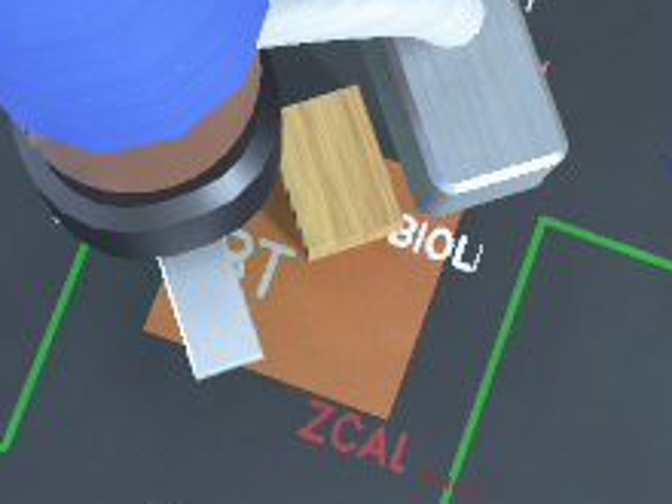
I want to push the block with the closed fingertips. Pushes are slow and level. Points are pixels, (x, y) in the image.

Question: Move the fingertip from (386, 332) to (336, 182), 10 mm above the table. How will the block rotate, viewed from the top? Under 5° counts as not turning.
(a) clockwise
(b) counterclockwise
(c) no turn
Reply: c
